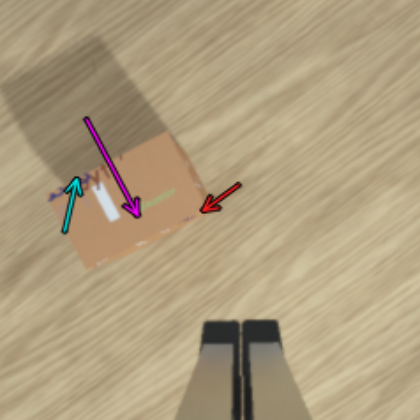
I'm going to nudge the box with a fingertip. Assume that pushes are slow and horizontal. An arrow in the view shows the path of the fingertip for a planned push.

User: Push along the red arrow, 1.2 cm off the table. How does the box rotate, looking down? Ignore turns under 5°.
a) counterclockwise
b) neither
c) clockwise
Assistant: c
